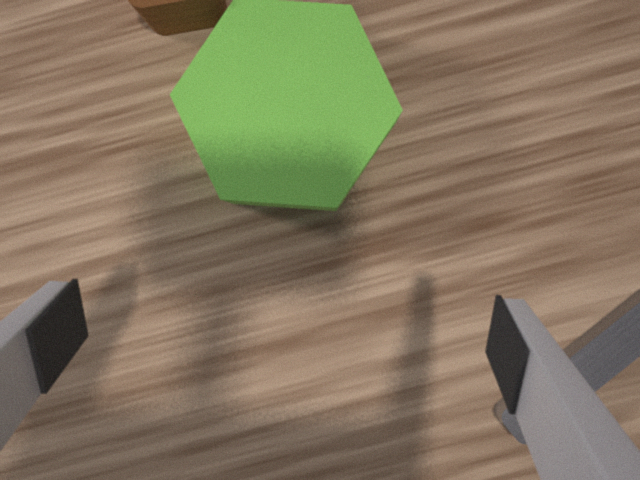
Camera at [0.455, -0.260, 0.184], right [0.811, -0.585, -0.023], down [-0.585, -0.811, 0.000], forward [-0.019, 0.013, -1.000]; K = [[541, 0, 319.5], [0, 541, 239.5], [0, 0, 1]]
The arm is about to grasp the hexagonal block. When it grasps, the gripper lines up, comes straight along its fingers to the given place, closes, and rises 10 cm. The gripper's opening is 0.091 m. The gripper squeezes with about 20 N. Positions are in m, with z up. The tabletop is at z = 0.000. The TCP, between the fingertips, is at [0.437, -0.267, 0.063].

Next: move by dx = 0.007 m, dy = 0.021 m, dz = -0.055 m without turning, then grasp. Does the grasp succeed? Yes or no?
No
